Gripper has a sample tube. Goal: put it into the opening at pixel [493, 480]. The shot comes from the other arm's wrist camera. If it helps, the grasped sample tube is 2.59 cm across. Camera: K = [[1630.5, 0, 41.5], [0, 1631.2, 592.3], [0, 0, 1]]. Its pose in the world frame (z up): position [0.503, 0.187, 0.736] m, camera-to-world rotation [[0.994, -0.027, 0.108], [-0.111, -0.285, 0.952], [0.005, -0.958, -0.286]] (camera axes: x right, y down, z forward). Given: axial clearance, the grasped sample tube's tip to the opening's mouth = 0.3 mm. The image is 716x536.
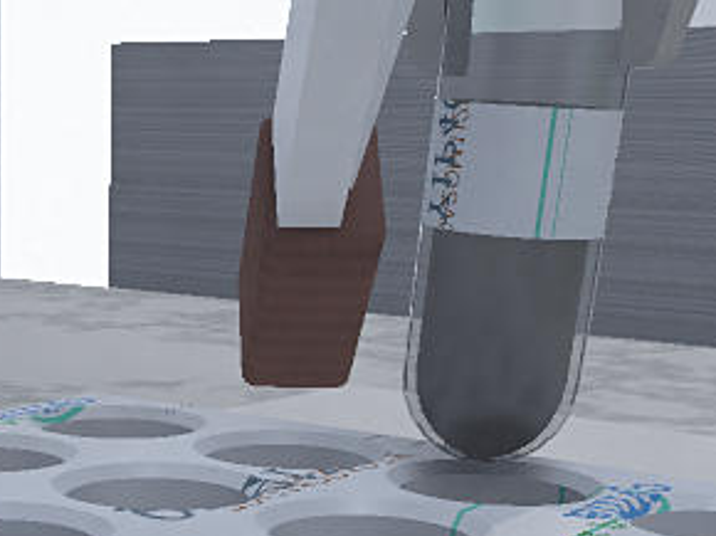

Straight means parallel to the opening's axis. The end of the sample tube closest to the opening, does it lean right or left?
It leans left.

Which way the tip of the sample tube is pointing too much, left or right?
It points too much to the left.

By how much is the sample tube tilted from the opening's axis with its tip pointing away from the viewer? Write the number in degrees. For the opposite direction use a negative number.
1.4

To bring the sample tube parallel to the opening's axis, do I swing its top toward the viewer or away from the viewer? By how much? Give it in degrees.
1.4° away

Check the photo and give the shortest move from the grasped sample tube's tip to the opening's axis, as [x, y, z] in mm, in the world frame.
[-2.7, -13.0, 0.0]

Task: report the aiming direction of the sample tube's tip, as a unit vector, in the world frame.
[-0.04, 0.04, -1.00]

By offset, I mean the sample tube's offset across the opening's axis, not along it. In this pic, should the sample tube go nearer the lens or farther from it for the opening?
Nearer

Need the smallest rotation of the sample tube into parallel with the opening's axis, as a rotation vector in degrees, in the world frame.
[-2, -2, 0]

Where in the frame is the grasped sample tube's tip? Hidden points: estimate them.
(478, 459)

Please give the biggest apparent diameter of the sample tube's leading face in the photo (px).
35

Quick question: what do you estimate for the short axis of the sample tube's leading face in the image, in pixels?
8

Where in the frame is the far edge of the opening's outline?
(494, 462)

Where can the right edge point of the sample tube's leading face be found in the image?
(496, 461)

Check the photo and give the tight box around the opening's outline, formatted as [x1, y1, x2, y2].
[399, 461, 590, 502]

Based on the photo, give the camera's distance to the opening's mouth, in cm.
24.5 cm

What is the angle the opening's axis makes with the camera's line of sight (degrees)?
77.9

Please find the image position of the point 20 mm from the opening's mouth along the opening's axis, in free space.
(505, 342)

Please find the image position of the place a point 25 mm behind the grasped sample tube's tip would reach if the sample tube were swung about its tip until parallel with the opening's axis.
(492, 294)

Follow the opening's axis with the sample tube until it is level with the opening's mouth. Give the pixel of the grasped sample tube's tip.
(478, 461)
